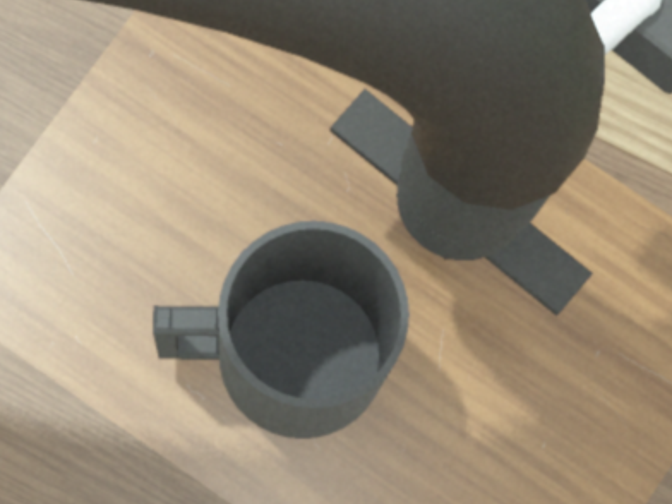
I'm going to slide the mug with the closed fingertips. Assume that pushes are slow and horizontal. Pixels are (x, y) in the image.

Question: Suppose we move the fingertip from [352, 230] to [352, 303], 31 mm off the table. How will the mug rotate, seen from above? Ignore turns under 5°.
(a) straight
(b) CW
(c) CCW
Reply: b
